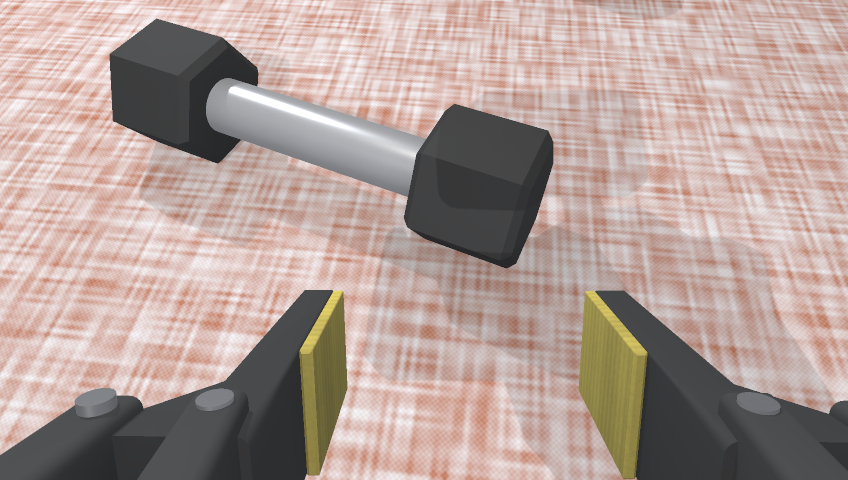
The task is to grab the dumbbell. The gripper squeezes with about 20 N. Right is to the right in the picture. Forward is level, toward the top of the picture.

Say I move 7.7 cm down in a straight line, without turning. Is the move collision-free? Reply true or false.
false
